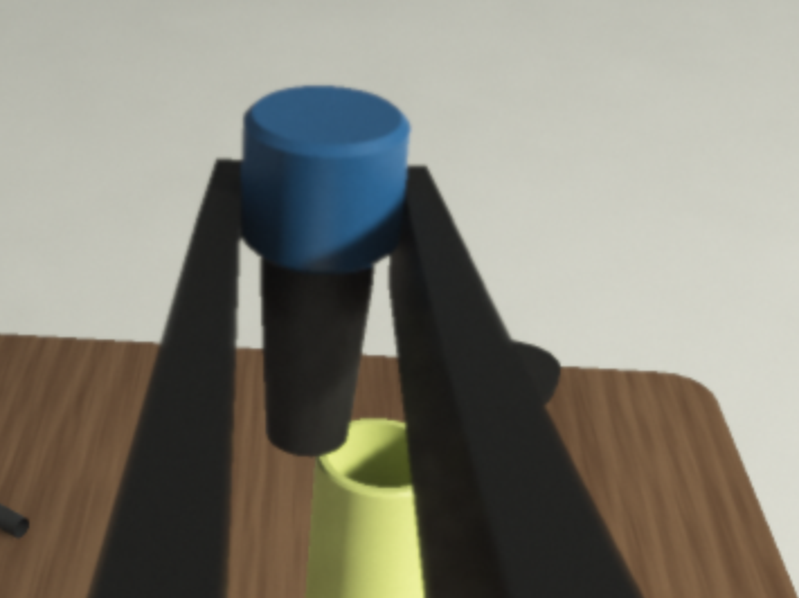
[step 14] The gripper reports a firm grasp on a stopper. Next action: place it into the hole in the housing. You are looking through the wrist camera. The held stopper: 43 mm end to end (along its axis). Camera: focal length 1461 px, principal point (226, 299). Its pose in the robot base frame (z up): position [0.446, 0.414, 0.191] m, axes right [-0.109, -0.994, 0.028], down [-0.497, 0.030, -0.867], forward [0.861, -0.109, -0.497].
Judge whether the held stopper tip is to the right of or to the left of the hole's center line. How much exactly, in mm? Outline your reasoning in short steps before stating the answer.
Lower end at (306, 432), hole at (382, 454)
Gap along the axis ≈ 3.6 mm
Pushed straight in, it lands at (305, 455)
Its miss has a component of 76.3 px to the left
Scale that way ≈ 7.92 px/mm
Offset = 76.3 / 7.92 = 9.6 mm
=> Left, 9.6 mm
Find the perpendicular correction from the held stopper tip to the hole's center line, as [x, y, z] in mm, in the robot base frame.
[-0.5, -9.8, 0.0]
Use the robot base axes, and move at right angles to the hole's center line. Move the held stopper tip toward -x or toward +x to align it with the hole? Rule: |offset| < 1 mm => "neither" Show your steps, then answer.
Move to the right ≈ 9.6 mm, along [-0.23, -0.97, 0.00]
Move further from the camera ≈ 1.7 mm, along [0.97, -0.23, 0.00]
x: 9.6 × -0.23 + 1.7 × 0.97 = -0.6 mm
=> neither
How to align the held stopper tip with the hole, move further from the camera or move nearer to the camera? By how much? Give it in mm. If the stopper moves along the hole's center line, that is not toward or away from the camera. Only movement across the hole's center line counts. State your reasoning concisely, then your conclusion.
Lower end at (306, 432), hole at (382, 454)
Gap along the axis ≈ 3.6 mm
Pushed straight in, it lands at (305, 455)
Its miss has a component of 8.0 px nearer to the camera
Scale that way ≈ 4.61 px/mm
Offset = 8.0 / 4.61 = 1.7 mm
=> Further, 1.7 mm
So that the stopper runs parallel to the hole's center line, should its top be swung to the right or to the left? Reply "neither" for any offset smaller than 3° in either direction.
neither
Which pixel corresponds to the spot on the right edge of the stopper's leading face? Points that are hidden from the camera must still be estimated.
(348, 435)
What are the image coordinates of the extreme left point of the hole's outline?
(327, 449)
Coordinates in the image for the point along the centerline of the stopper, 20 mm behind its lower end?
(315, 294)
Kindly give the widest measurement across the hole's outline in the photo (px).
110 px
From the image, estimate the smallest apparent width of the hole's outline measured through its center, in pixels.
64 px
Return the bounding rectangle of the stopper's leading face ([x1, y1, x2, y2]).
[265, 408, 348, 456]
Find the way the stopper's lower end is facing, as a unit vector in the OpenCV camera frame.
[-0.02, 0.86, 0.51]
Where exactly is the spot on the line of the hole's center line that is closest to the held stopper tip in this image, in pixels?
(384, 431)
